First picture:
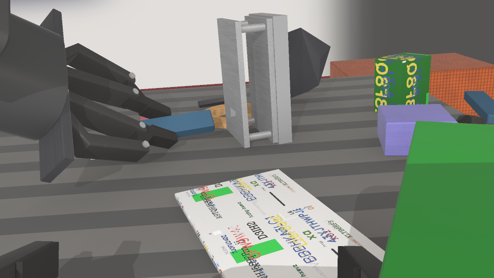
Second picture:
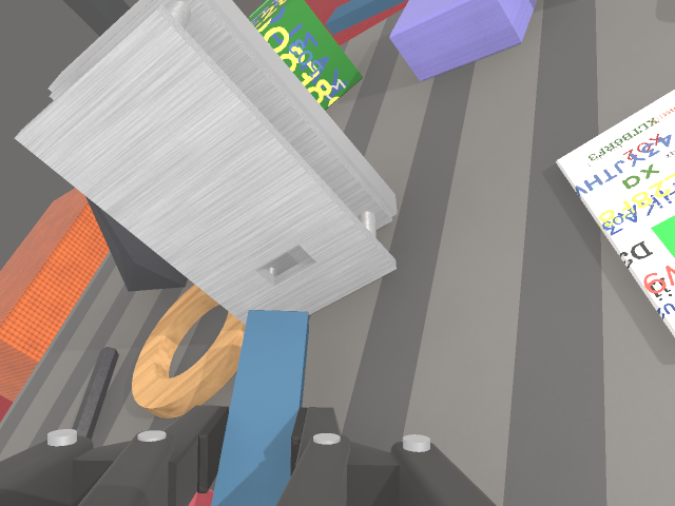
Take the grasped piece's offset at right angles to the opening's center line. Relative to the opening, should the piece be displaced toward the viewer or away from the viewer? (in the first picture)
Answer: Toward the viewer
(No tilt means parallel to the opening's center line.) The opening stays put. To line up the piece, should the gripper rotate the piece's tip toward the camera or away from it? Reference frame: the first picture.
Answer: Rotate the tip 3° away from the camera.
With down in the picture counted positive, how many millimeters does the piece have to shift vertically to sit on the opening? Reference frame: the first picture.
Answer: -1.9 mm
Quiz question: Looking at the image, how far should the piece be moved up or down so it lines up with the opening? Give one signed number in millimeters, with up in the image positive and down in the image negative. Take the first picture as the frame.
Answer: +1.9 mm
